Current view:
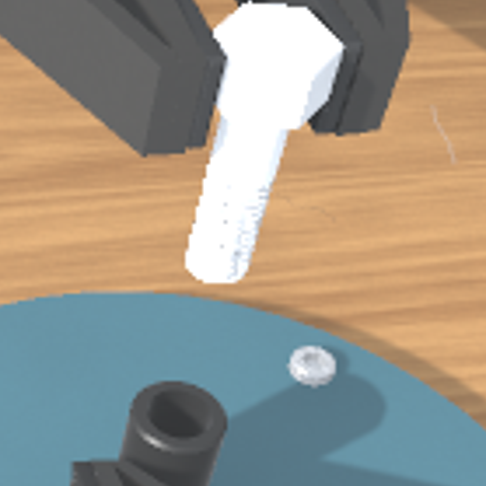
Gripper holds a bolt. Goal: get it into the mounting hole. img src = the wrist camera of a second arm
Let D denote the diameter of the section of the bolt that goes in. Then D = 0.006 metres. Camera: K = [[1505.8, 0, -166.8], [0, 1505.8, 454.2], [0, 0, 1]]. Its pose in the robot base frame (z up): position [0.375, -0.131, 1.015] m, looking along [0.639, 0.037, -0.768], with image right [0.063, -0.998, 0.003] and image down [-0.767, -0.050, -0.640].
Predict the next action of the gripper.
It's lined up and straight, so push it straight in.
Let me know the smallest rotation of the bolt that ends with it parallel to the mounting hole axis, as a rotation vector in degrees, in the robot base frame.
[0, 0, 0]
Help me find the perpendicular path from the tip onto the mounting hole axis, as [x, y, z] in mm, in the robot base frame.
[0.1, -0.4, 0.0]
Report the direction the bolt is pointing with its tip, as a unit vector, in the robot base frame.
[0.00, 0.00, -1.00]
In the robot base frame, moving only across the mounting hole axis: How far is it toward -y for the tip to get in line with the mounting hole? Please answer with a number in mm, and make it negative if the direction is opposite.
+0.4
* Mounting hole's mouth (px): (179, 413)
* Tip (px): (216, 264)
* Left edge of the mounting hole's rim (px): (147, 405)
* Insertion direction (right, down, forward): [0.00, 0.64, 0.77]
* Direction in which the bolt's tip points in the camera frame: [-0.01, 0.64, 0.77]
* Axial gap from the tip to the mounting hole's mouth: 21.6 mm
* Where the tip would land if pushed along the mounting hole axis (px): (175, 414)
